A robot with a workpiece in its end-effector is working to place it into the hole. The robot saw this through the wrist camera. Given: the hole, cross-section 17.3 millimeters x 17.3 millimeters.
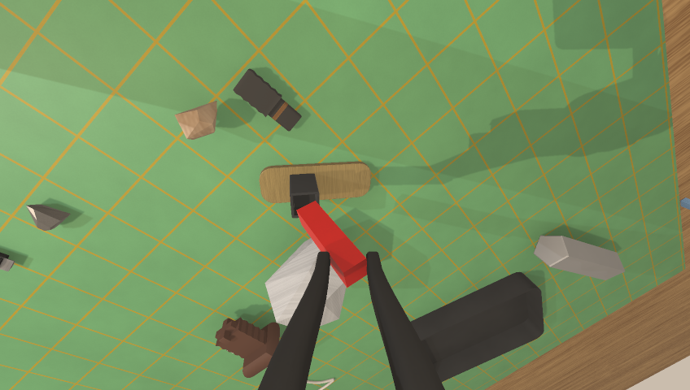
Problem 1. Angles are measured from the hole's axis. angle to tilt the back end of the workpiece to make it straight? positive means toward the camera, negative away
+7°
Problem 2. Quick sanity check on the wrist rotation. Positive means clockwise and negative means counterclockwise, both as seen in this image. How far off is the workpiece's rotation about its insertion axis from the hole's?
-13°
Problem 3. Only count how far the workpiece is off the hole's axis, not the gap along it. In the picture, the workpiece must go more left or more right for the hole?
More left
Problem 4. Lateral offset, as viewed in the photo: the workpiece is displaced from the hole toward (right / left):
Right
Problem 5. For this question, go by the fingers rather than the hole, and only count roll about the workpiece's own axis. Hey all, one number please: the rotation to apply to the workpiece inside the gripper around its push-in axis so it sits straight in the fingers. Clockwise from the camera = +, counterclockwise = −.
10°
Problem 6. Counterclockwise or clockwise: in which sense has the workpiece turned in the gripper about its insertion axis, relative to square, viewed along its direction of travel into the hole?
Counterclockwise
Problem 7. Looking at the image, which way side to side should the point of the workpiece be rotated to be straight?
Right
